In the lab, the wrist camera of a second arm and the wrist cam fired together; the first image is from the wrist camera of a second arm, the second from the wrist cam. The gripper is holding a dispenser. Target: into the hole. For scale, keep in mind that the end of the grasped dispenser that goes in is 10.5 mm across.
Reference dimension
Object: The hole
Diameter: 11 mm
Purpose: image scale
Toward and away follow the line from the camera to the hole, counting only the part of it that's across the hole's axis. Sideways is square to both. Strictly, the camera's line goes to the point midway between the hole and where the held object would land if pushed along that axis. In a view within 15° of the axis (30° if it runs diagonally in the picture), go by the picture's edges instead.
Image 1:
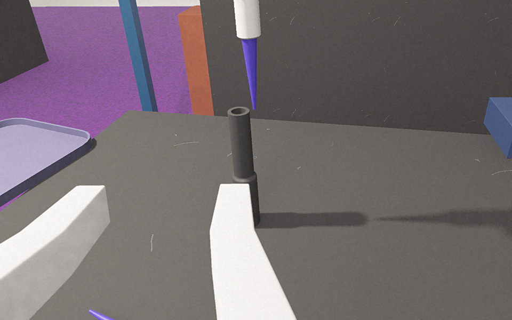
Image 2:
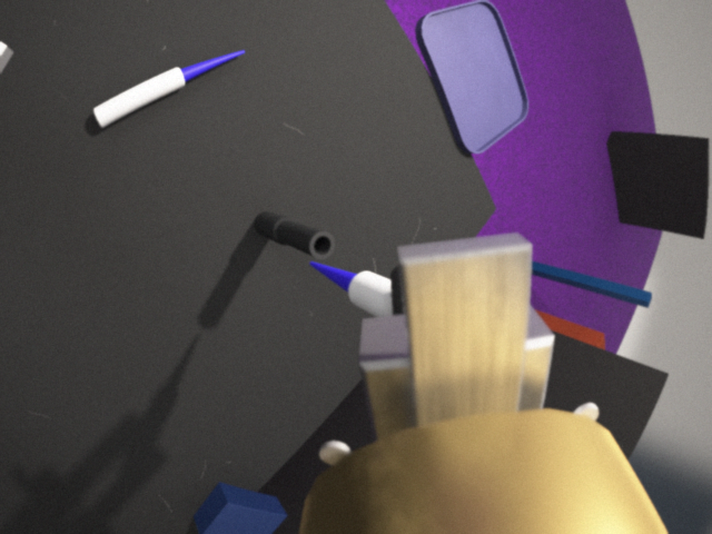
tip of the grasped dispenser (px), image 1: [254, 109]
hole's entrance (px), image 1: [238, 111]
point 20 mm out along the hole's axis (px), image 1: [236, 85]
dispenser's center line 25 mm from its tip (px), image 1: [252, 76]
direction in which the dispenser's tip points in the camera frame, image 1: [0.06, 0.85, 0.52]
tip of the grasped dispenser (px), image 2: [311, 263]
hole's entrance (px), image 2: [322, 245]
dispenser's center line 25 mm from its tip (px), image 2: [332, 273]
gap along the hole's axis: 1.6 mm
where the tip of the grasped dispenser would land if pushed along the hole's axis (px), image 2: [310, 262]
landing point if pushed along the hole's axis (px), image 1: [254, 111]

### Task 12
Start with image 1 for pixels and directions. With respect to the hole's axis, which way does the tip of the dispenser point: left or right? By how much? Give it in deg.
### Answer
0°

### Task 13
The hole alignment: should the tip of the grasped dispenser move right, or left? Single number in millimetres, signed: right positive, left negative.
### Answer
-12.1

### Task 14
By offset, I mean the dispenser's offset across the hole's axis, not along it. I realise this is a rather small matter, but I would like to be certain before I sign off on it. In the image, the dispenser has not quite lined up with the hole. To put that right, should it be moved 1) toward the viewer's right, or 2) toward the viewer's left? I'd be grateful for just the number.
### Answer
2

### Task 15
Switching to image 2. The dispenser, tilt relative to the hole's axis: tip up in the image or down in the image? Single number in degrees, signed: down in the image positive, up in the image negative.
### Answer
0
